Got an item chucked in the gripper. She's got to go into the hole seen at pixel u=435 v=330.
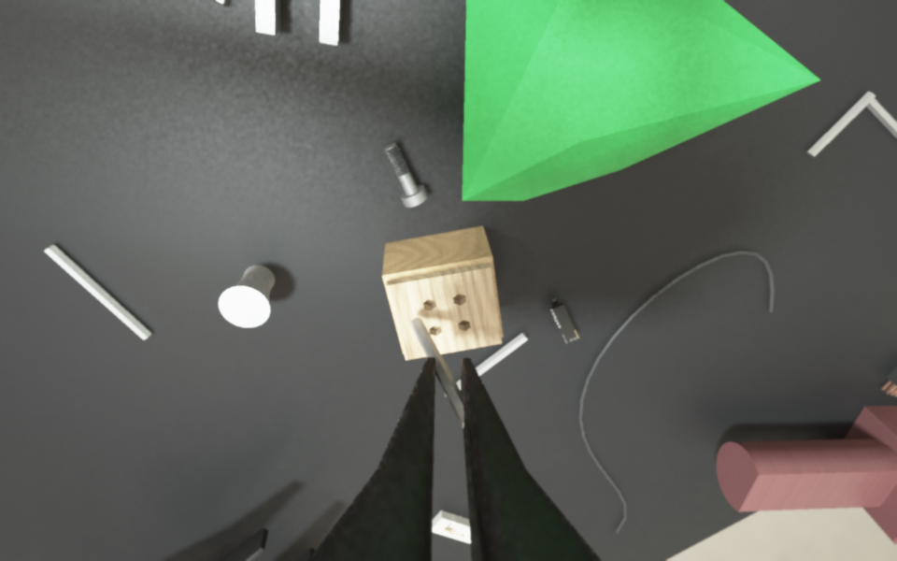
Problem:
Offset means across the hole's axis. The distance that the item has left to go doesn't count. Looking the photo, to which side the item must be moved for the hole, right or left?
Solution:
Right
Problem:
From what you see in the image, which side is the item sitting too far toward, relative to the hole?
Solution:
The left
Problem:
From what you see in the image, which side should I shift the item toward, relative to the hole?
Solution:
The right
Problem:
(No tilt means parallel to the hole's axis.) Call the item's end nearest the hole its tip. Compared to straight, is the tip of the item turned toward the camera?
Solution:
Yes
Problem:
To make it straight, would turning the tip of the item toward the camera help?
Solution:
No
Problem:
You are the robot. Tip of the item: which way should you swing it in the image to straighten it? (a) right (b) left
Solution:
a
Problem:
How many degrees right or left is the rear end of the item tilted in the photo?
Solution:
16° right.
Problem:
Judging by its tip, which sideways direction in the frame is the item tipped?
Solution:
Left
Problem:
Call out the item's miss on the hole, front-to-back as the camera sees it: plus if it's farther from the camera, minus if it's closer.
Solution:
-11 mm
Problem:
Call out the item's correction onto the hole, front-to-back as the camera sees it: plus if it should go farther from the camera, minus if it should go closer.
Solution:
+11 mm
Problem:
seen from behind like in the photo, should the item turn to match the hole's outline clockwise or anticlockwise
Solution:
anticlockwise
